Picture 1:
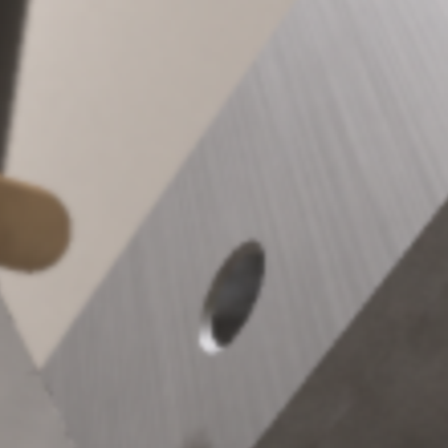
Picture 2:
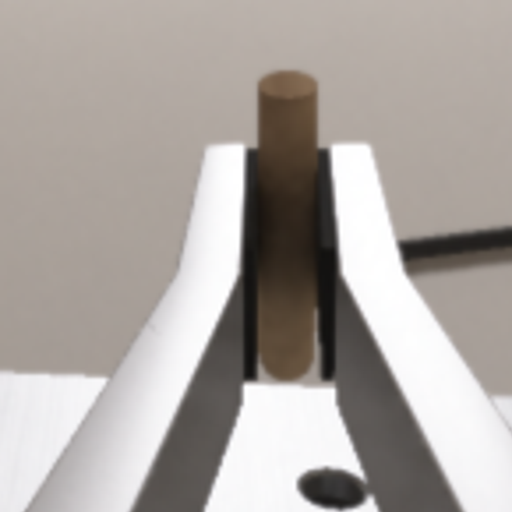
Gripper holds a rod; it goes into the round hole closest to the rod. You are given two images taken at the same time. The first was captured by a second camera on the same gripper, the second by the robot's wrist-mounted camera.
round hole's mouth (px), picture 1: (231, 296)
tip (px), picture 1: (67, 240)
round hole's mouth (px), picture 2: (333, 488)
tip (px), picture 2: (286, 375)
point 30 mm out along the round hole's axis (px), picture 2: (360, 249)
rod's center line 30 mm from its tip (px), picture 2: (287, 154)
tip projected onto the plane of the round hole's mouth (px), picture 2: (278, 449)
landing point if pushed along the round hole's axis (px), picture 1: (179, 292)

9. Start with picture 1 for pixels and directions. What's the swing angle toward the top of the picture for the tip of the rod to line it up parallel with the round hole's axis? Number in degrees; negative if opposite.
-9

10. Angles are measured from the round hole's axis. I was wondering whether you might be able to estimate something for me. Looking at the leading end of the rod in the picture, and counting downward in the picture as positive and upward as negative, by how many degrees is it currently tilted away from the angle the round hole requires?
-9°

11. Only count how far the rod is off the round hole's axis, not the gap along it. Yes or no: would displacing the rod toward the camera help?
Yes
